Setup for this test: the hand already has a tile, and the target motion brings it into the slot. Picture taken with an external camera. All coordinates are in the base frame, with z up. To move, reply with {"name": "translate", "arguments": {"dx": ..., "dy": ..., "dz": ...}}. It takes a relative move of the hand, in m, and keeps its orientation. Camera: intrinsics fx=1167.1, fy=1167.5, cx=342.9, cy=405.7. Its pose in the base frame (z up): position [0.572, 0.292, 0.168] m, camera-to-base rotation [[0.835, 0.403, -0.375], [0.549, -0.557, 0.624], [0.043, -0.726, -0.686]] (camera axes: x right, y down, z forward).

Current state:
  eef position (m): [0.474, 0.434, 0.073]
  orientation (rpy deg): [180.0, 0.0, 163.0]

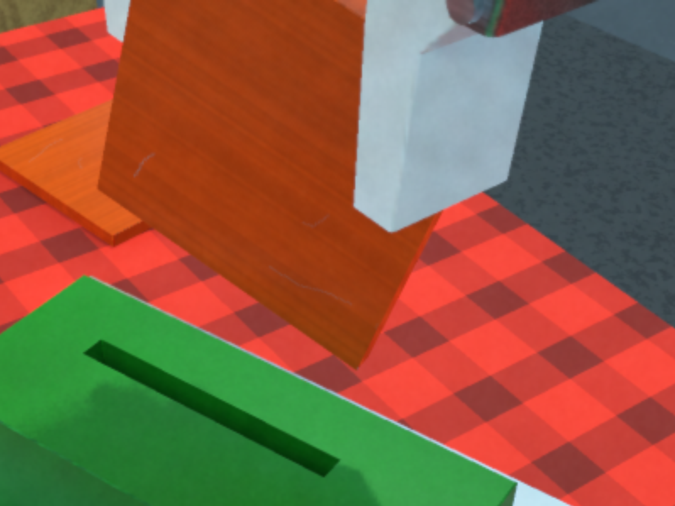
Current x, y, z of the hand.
[0.474, 0.434, 0.073]
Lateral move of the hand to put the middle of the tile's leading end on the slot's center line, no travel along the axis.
{"name": "translate", "arguments": {"dx": -0.003, "dy": -0.006, "dz": 0.000}}
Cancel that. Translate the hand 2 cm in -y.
{"name": "translate", "arguments": {"dx": 0.000, "dy": -0.020, "dz": 0.000}}
